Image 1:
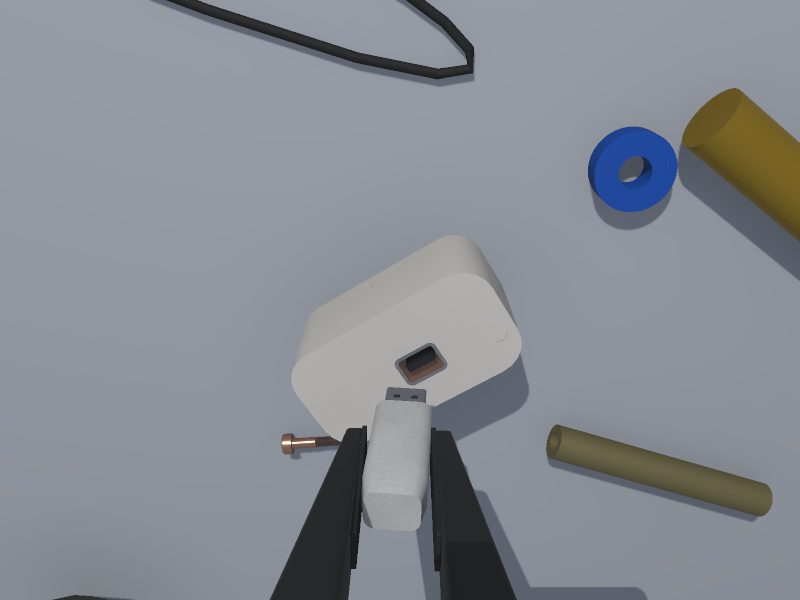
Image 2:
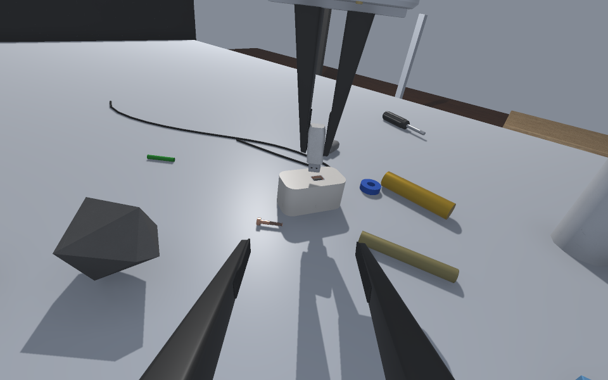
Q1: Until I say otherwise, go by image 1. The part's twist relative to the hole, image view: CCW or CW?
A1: CW

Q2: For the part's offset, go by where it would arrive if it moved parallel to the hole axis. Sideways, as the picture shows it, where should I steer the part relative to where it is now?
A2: Further right

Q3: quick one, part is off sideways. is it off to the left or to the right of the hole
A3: to the left

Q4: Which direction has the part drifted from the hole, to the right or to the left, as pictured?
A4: It has drifted to the left.

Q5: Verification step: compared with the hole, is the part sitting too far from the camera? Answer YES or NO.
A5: YES

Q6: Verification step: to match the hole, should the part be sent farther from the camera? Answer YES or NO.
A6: NO

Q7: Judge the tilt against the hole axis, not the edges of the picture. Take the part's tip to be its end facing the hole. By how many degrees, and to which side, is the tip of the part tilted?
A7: 5° to the right

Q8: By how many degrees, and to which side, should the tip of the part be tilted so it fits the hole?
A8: 5° to the left

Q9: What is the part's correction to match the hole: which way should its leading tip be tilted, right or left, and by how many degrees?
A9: Left, 5 degrees
